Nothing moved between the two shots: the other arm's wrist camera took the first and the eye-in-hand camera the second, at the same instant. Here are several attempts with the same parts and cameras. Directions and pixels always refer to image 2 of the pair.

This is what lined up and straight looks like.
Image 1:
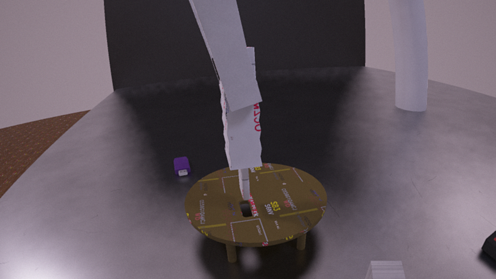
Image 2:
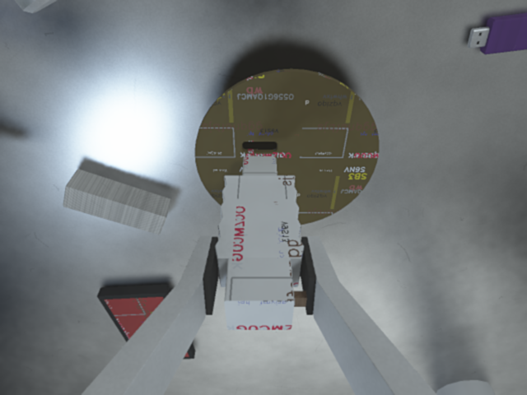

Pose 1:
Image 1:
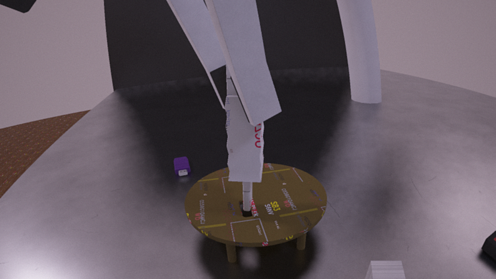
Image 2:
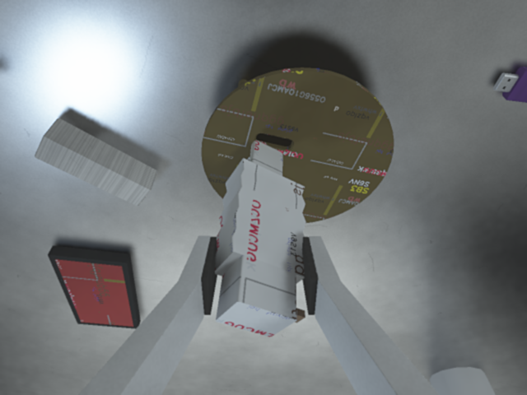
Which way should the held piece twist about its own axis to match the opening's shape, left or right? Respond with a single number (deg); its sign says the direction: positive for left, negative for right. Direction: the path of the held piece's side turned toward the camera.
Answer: 16

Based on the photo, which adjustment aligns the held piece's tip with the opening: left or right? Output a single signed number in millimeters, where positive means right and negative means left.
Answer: 3.1

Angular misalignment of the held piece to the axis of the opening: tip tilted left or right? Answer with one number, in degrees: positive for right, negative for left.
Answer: 2
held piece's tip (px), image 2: [267, 149]
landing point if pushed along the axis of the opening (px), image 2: [267, 142]
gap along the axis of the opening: 4.9 mm

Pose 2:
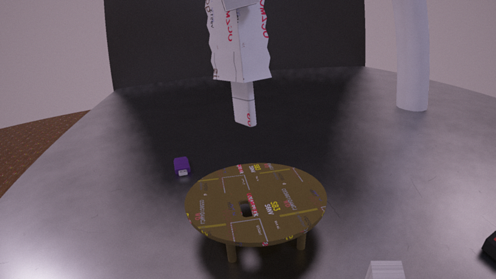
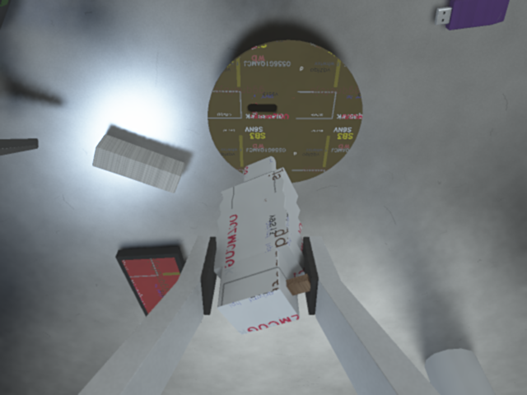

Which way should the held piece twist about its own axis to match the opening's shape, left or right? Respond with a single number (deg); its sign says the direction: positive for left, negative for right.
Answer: -25

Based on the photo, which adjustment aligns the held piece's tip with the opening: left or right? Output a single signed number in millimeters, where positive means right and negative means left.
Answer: 1.3

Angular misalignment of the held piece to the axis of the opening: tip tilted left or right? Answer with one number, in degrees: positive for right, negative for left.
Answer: 0
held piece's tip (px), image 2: [259, 164]
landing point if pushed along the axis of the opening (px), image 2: [260, 113]
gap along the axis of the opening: 52.0 mm

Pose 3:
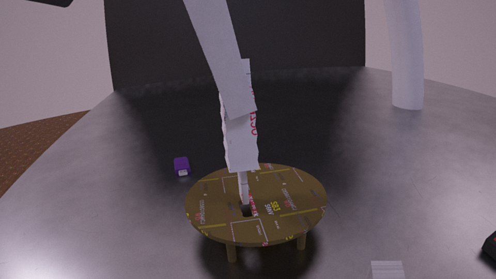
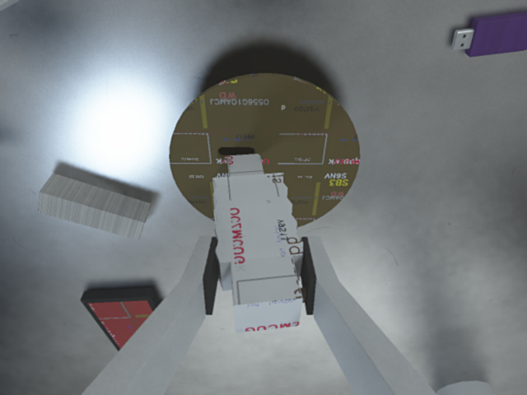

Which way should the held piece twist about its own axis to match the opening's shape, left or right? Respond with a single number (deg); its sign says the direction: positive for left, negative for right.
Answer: 0

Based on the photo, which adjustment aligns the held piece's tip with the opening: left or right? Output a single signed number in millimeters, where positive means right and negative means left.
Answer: -3.6

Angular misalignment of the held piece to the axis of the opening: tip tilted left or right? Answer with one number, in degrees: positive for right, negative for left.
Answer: -7
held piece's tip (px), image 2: [243, 158]
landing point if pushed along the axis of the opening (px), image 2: [244, 153]
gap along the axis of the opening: 3.8 mm
